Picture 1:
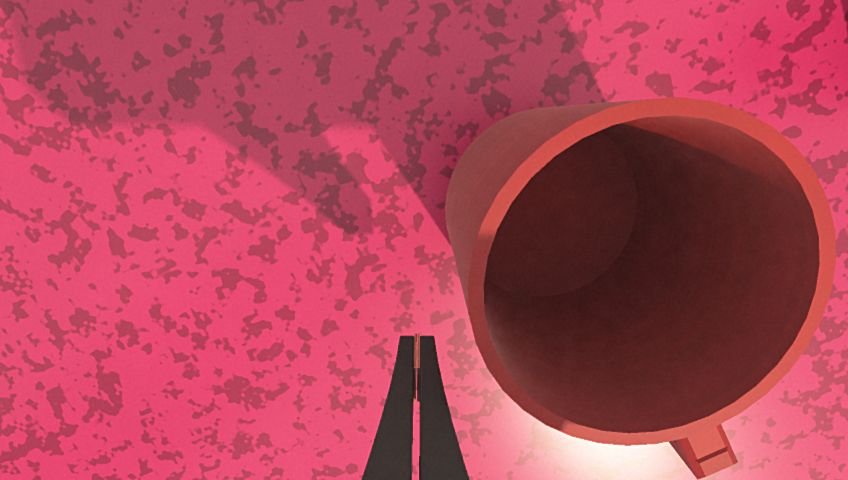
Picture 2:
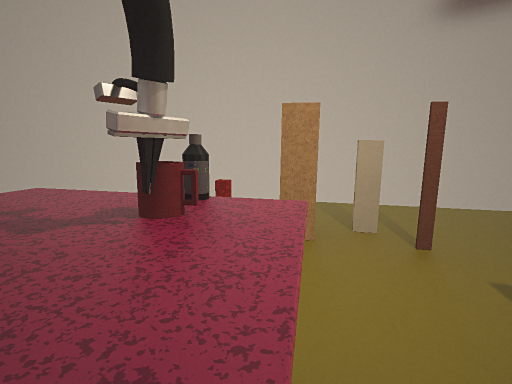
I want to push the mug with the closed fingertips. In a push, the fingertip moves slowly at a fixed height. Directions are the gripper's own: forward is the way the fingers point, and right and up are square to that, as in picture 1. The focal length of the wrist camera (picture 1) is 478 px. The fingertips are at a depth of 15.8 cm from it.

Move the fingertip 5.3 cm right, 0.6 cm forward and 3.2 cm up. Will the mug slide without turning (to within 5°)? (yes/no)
yes

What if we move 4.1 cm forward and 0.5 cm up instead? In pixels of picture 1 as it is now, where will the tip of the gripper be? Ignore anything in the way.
[417, 276]

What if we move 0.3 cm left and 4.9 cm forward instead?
[410, 278]
